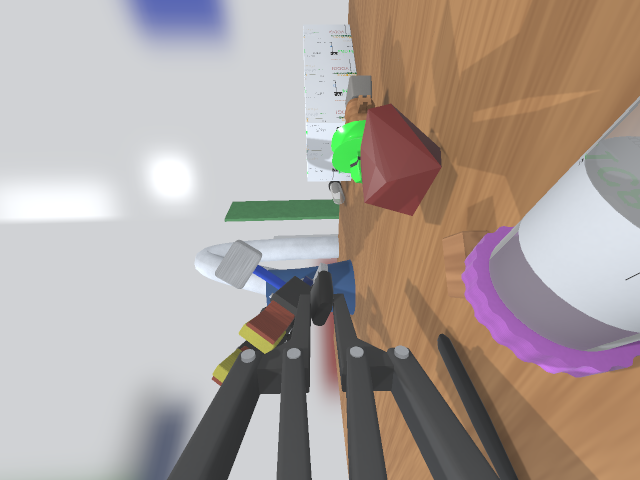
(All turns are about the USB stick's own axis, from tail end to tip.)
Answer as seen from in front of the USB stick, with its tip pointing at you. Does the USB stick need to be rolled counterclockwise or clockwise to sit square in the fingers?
clockwise
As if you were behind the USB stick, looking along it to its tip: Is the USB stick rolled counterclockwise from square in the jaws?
no
